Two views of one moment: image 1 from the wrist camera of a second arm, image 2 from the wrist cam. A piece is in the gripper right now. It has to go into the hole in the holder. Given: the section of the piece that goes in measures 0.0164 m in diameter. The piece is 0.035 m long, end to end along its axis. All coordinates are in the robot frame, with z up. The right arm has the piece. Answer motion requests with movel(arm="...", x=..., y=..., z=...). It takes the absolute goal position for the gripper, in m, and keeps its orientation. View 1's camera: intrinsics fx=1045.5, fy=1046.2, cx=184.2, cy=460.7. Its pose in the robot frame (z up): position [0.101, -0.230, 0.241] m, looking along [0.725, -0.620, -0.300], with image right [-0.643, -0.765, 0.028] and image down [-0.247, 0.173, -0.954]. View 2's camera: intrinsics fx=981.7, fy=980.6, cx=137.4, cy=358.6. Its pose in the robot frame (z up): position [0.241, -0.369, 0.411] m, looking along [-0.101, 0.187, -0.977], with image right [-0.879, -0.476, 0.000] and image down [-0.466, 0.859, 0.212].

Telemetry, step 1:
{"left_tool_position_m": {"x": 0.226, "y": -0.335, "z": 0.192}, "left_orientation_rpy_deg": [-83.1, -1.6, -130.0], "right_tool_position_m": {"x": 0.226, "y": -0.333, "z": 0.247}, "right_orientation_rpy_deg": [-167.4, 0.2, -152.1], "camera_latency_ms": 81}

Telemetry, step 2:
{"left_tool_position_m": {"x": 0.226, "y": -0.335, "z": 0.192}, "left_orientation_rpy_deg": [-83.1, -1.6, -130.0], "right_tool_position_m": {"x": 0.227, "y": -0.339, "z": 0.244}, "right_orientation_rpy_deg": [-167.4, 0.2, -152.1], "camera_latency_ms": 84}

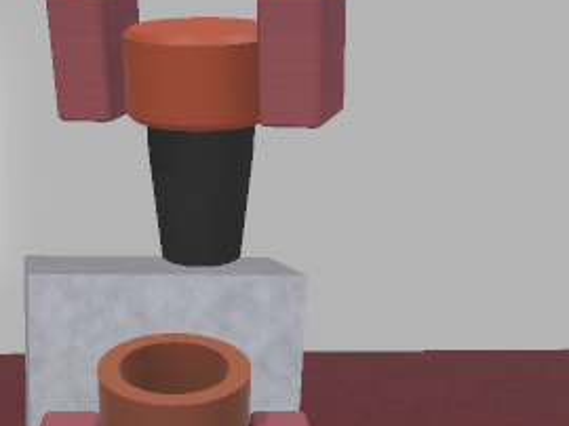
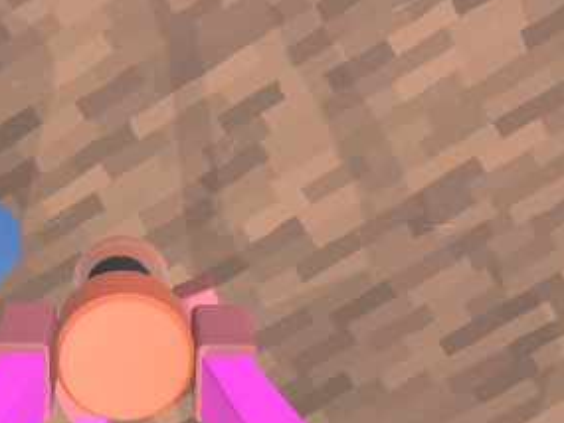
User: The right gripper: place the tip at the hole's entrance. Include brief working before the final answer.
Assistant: Now at {"x": 0.227, "y": -0.339, "z": 0.244}
Move by {"x": -0.010, "y": 0.013, "z": -0.015}
x: 0.227 - 0.010 = 0.217
y: -0.339 + 0.013 = -0.326
z: 0.244 - 0.015 = 0.229
Answer: movel(arm="right", x=0.217, y=-0.326, z=0.229)
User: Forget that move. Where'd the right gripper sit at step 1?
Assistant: {"x": 0.226, "y": -0.333, "z": 0.247}
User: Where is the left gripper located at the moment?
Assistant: {"x": 0.226, "y": -0.335, "z": 0.192}
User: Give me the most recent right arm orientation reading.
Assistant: [-167.4, 0.2, -152.1]
